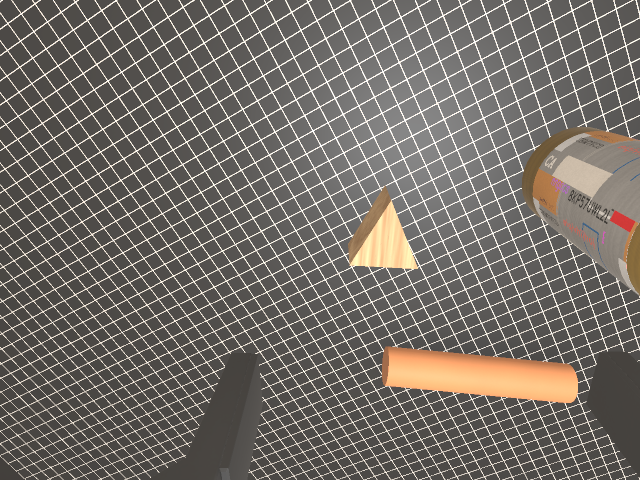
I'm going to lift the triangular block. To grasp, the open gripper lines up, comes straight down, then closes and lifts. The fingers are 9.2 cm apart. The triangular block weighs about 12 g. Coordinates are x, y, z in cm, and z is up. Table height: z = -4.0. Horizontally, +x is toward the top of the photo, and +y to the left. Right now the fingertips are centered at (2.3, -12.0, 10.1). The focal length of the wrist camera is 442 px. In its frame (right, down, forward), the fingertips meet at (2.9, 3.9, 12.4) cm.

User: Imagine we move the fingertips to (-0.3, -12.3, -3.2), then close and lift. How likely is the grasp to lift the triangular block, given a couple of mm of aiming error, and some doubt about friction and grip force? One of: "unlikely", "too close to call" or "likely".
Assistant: too close to call

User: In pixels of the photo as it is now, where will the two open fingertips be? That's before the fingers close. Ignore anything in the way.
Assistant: (302, 262) and (462, 260)

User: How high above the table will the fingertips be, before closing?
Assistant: 0.8 cm

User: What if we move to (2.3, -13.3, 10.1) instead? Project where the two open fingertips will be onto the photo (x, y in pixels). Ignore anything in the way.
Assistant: (304, 380) and (637, 380)

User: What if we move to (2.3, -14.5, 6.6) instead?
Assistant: (346, 314) and (611, 312)
